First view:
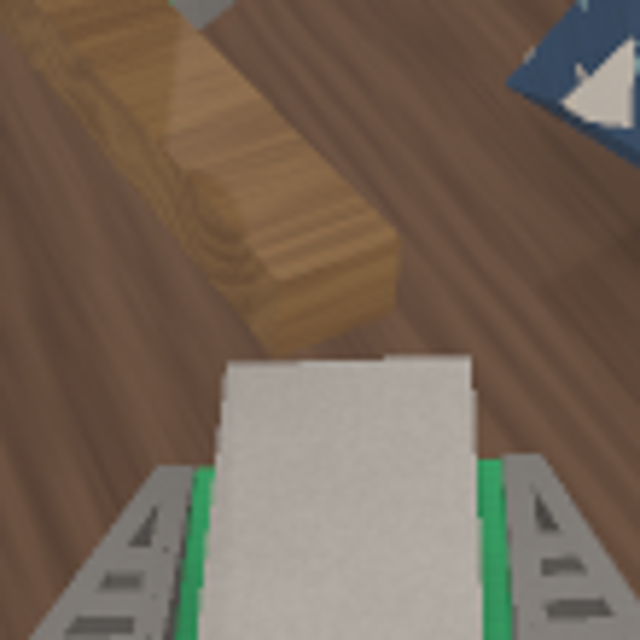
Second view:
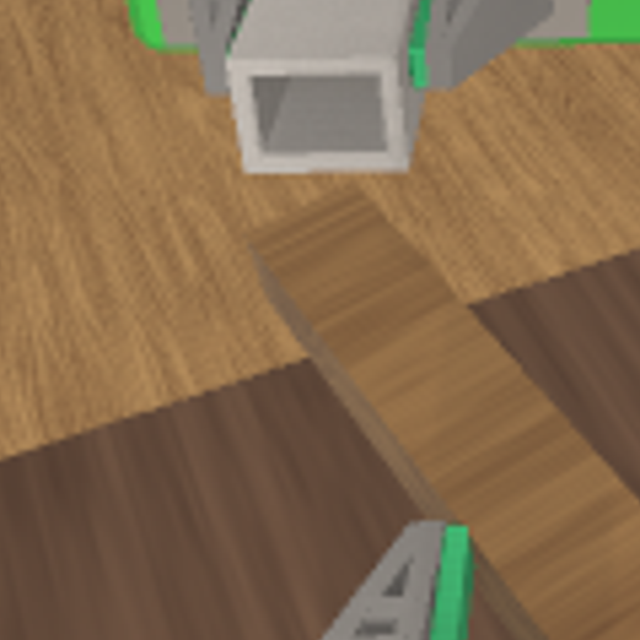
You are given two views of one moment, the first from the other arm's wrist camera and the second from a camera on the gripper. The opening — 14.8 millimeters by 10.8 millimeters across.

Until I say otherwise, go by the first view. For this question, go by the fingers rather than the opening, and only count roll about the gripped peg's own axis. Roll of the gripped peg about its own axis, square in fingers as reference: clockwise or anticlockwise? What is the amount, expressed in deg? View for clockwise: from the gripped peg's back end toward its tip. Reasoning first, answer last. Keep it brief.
Across its tip, its midline runs from (277, 320) to (397, 276)
Square in the fingers, that would run from (277, 328) to (397, 269)
So it's rolled about 8° anticlockwise
Answer: 8° anticlockwise
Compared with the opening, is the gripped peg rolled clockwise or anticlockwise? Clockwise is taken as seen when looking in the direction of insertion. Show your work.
Across its tip, its midline runs from (277, 320) to (397, 276)
Matched to the opening, that would run from (277, 328) to (397, 269)
So it's rolled about 7° anticlockwise
Answer: Anticlockwise
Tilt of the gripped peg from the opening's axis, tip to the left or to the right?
Right
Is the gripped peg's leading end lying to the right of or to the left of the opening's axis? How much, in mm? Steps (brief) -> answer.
Tip at (338, 298), opening at (353, 428)
Gap along the axis ≈ 19.0 mm
Pushed straight in, it lands at (332, 459)
Its miss has a component of 20.6 px to the left
Scale that way ≈ 12.05 px/mm
Offset = 20.6 / 12.05 = 1.7 mm
Answer: 1.7 mm left
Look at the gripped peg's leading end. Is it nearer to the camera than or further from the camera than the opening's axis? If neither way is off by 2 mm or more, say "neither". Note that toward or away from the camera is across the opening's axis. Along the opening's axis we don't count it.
Further
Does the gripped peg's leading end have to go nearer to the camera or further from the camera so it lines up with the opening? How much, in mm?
3.7 mm nearer
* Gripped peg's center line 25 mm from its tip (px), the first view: (210, 155)
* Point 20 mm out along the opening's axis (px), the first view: (358, 261)
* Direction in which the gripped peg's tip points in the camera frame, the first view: [0.57, 0.42, -0.70]
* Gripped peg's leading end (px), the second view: (310, 239)
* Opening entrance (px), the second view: (318, 116)
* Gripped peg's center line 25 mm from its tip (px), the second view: (411, 364)
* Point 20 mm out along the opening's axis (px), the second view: (286, 218)
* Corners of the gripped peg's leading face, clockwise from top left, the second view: (244, 234), (354, 181), (373, 243), (266, 298)
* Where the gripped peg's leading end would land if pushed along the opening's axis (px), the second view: (339, 141)
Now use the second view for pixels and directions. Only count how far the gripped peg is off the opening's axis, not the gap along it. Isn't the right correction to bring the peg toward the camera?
Yes
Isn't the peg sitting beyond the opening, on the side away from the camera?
Yes
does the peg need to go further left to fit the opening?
yes
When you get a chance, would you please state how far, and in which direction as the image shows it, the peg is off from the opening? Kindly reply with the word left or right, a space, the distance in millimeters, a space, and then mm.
right 3.1 mm
